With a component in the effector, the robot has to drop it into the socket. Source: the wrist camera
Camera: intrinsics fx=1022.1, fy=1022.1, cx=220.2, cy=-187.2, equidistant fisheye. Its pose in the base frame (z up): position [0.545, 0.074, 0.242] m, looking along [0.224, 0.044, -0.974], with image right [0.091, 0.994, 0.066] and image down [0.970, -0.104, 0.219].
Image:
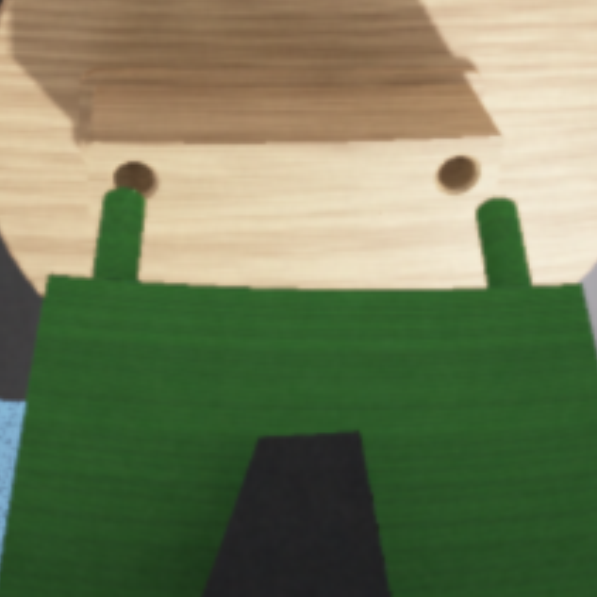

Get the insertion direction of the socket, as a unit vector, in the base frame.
[0.00, 0.00, -1.00]
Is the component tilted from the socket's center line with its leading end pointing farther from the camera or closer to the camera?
Closer
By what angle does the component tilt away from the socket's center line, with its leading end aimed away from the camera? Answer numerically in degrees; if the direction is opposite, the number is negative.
-17.1
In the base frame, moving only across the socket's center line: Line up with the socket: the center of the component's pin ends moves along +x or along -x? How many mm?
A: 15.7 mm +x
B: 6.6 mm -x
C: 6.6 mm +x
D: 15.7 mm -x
C
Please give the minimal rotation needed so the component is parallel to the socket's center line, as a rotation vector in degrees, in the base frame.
[-7, -18, 0]
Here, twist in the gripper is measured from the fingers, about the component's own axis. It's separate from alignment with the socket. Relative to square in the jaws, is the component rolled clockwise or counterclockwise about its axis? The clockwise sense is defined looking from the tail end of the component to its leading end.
Clockwise
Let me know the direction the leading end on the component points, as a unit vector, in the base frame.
[-0.31, 0.13, -0.94]
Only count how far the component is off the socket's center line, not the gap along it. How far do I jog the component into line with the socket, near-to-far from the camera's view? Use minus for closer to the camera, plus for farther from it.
+6.5 mm
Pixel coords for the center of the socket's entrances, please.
(299, 181)
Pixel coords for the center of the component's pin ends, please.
(313, 205)
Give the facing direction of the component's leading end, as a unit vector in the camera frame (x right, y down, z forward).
[0.04, -0.52, 0.85]
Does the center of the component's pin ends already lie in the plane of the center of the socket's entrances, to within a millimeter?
No
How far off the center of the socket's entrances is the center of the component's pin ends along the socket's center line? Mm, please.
15.4 mm
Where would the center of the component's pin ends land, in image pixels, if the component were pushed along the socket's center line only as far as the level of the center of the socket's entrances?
(295, 139)
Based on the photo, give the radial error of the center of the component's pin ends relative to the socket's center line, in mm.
6.6 mm
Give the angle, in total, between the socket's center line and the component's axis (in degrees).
19.6°
